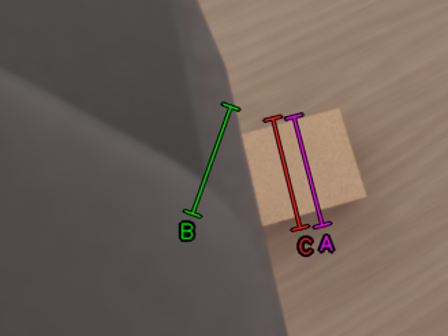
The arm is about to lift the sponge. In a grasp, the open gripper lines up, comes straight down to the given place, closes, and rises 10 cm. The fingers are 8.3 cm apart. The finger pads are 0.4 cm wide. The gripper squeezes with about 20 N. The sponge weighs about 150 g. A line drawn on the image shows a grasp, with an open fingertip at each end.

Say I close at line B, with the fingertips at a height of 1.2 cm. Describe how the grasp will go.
It slips out as the fingers close.
